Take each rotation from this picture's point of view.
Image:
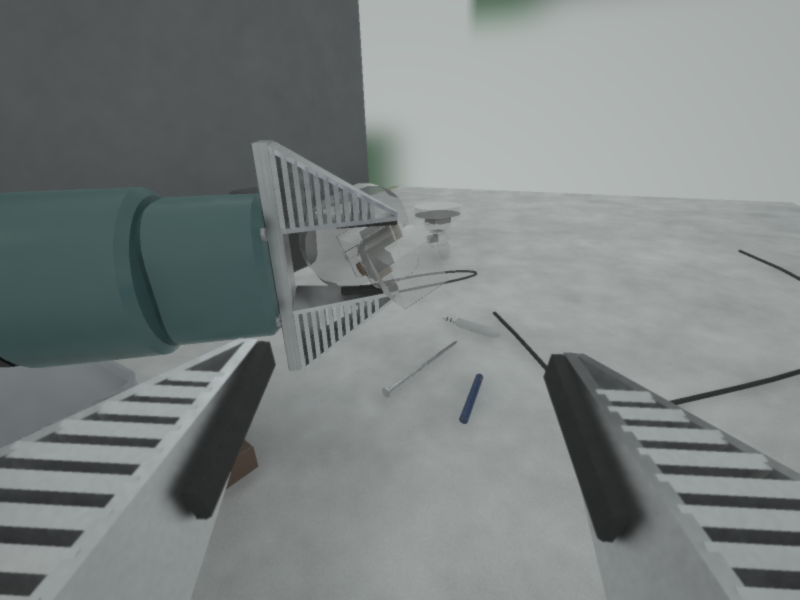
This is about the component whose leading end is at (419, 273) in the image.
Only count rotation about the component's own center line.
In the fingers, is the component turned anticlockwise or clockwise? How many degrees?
Anticlockwise, 21°
